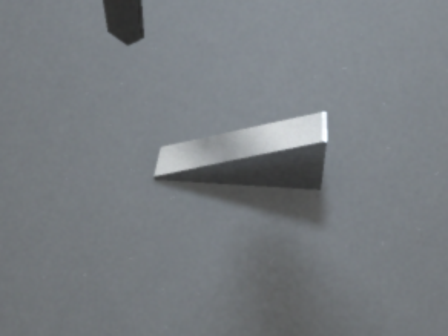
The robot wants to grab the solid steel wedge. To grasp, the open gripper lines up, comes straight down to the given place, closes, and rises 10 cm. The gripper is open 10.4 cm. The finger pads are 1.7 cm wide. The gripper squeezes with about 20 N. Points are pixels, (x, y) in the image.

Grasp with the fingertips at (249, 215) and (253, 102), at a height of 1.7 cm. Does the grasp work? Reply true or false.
true
